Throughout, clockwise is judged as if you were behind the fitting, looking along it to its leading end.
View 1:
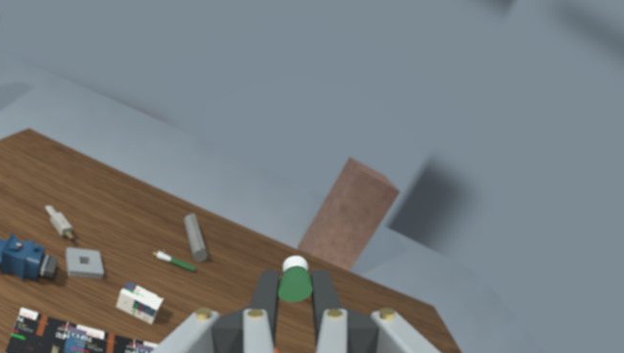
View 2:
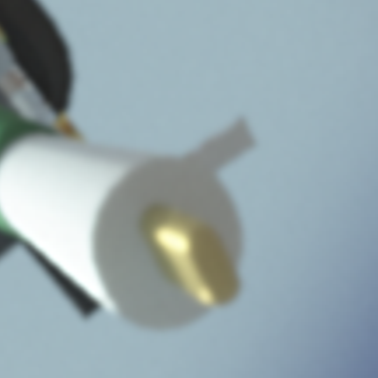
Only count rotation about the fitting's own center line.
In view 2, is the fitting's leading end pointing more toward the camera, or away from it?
Toward
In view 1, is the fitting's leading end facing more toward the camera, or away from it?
Away
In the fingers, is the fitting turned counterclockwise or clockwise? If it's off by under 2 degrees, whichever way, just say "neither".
Counterclockwise
